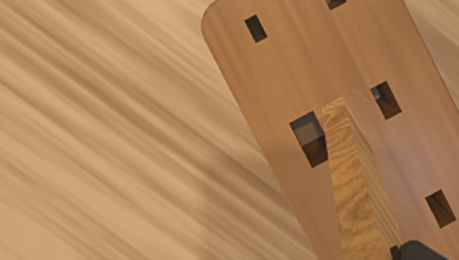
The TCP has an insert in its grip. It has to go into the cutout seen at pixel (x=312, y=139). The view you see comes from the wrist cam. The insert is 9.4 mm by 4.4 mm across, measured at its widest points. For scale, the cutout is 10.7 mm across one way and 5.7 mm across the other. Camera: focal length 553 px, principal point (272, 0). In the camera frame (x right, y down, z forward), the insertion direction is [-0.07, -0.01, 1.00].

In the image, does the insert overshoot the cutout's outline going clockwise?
No.
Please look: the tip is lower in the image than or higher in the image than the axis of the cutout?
Higher
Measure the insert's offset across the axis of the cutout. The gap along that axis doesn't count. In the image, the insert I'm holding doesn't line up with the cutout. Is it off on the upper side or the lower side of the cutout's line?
upper
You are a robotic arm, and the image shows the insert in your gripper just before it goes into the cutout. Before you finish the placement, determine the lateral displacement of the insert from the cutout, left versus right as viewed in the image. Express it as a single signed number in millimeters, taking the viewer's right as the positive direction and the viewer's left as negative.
+4.1 mm
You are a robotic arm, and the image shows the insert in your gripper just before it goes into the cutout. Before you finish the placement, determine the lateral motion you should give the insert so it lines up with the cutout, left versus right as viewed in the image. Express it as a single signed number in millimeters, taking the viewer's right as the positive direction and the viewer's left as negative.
-4.1 mm
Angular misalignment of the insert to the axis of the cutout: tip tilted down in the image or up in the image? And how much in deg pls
Up, 8 degrees
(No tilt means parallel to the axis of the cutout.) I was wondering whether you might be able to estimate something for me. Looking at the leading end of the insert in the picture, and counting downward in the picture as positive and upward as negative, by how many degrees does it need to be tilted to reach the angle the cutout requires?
+8°
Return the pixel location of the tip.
(345, 123)
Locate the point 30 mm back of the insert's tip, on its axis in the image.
(366, 207)
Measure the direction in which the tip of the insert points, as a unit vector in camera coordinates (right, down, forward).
[0.04, -0.14, 0.99]
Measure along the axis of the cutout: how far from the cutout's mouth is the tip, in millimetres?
14.0 mm
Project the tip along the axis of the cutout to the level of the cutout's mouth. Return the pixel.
(331, 108)
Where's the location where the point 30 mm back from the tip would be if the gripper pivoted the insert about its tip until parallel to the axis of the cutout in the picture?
(391, 176)
